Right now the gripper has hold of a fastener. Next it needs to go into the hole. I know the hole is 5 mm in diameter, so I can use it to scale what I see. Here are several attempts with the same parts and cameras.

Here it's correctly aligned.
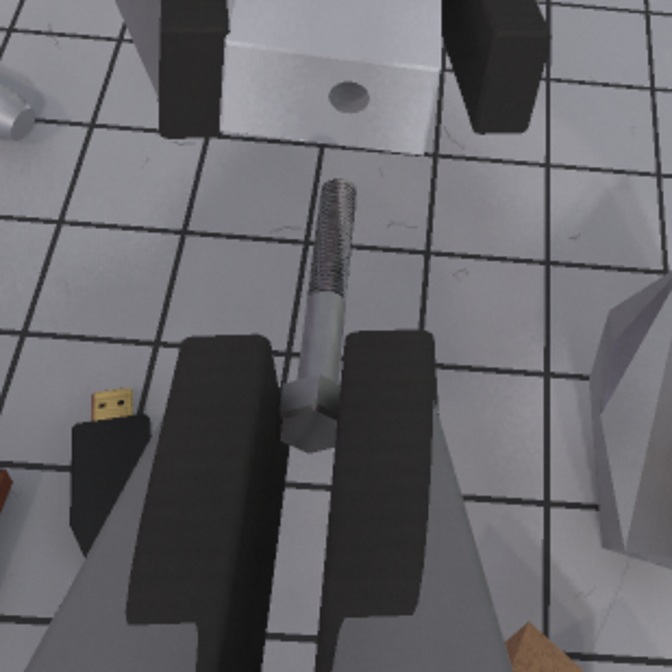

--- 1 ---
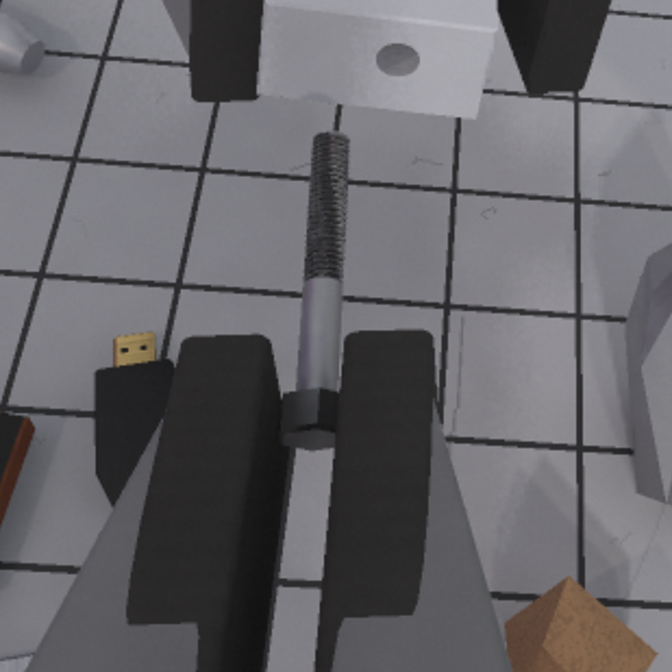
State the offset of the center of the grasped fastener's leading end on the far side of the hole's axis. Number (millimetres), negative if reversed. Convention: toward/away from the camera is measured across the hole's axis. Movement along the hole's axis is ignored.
+2
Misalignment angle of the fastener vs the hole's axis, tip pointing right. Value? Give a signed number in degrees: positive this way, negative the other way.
-2
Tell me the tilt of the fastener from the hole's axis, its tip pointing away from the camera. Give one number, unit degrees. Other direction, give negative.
-14
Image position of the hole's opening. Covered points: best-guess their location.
(397, 60)
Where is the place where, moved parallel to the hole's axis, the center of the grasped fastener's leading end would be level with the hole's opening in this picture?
(338, 67)

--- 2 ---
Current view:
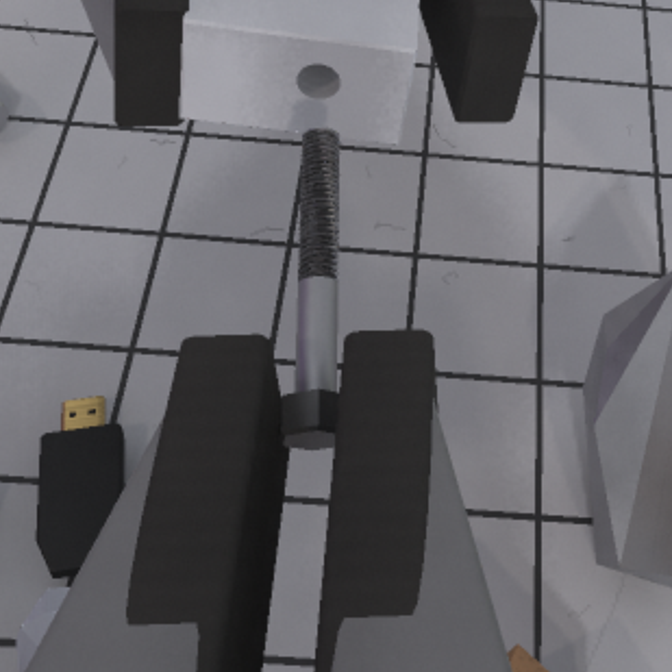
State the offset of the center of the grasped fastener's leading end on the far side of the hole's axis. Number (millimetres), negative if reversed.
-1
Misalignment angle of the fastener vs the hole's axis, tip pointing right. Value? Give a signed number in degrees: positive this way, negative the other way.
-6
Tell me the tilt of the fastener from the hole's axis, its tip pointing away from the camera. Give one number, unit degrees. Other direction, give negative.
-20
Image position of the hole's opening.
(318, 81)
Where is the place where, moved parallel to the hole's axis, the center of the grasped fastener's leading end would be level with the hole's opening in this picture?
(329, 72)

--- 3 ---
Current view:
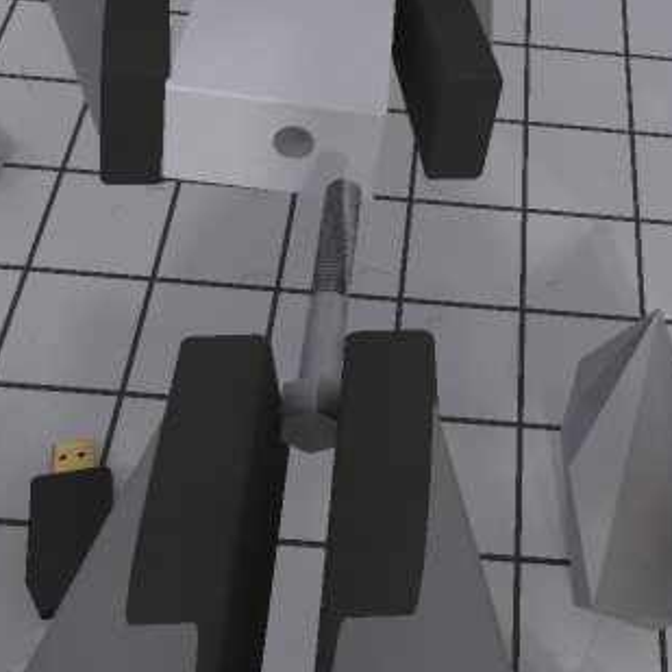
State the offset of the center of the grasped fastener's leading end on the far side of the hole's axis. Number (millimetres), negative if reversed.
-3
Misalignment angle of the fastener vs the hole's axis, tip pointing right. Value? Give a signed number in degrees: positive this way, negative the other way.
+1
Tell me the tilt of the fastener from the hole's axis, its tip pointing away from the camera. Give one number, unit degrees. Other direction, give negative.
-2
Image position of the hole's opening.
(293, 142)
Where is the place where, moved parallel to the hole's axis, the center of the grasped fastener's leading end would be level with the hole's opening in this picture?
(350, 128)

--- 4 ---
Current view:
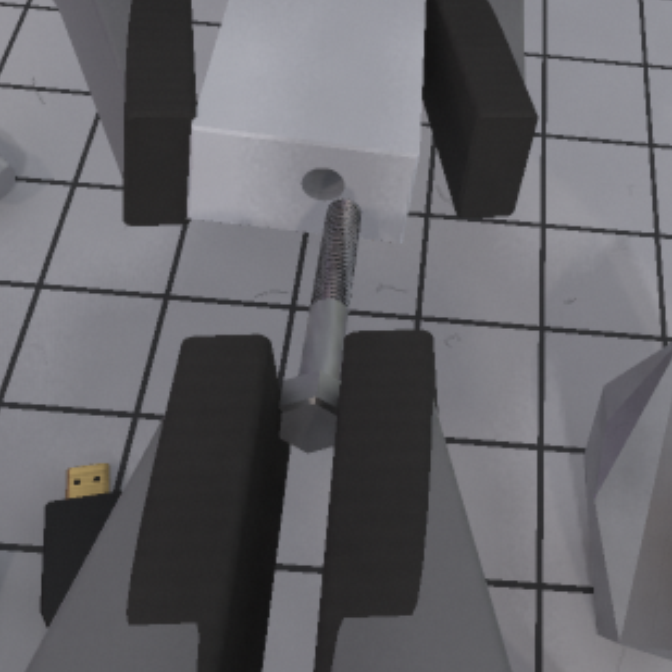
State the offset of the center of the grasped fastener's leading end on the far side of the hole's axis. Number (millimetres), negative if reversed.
-1
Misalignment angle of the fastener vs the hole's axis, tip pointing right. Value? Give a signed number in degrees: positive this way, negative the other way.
+1
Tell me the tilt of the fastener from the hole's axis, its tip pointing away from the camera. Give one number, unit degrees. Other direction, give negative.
+5
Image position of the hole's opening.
(323, 184)
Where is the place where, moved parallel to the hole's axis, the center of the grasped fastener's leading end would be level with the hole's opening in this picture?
(347, 183)

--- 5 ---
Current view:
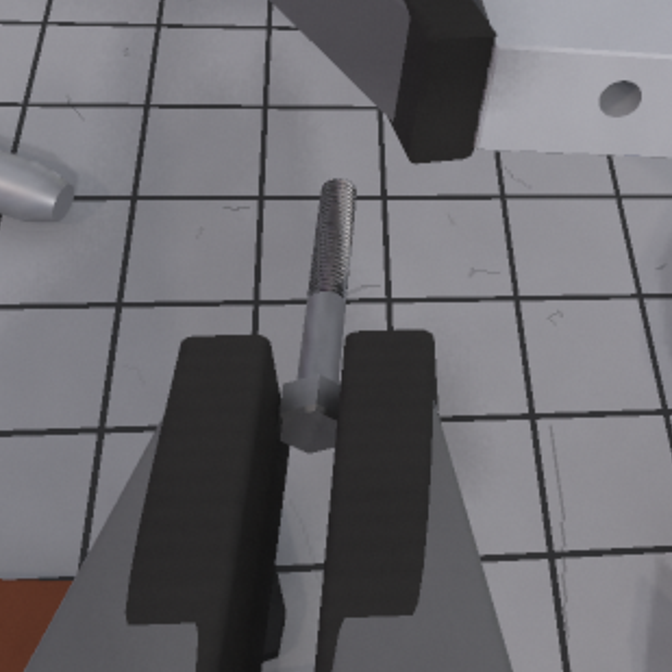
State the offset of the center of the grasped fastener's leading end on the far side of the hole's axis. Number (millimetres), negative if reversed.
+1
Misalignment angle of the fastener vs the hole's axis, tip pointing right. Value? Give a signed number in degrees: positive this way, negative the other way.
+8
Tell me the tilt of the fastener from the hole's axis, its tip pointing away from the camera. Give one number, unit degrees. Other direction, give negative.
-2
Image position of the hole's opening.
(620, 99)
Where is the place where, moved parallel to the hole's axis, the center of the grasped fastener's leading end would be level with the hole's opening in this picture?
(338, 184)

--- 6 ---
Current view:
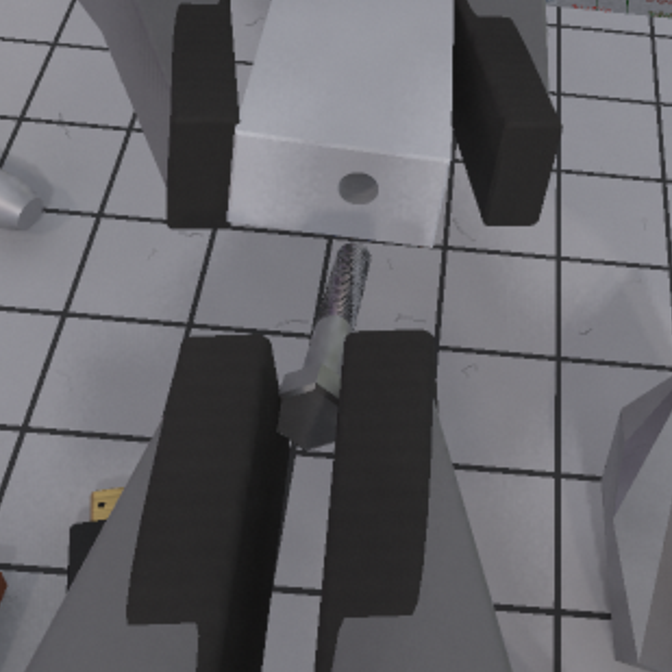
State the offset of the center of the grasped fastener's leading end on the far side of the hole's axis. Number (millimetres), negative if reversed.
+1
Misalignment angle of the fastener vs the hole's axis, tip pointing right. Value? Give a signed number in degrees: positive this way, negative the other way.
+4
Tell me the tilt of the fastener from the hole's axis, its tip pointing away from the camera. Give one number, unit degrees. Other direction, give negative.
+14
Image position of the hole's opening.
(358, 188)
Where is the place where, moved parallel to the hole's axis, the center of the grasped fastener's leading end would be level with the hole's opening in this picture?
(360, 198)
